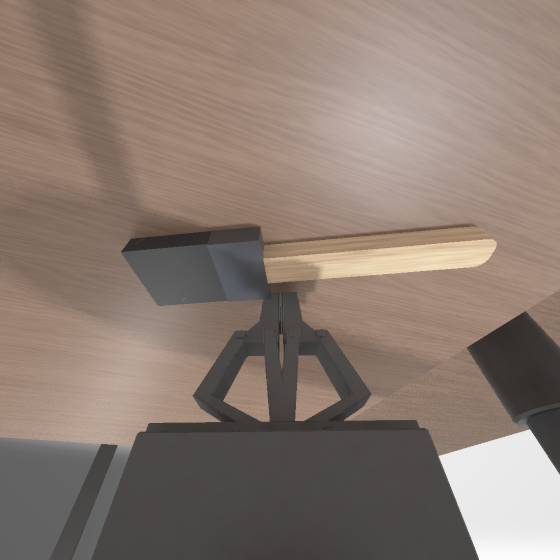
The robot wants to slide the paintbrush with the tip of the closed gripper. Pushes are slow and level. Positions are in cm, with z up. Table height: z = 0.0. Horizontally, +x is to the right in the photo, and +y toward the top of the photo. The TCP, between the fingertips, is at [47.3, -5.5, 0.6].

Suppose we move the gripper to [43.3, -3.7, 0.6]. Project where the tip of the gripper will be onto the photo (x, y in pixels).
[213, 279]

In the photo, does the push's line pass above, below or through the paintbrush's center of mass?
Below it

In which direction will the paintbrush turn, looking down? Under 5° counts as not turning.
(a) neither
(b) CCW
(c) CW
c

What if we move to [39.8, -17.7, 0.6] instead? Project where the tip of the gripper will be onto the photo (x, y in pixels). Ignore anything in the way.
[205, 382]

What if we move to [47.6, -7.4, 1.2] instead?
[285, 324]

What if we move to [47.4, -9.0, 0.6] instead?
[281, 331]
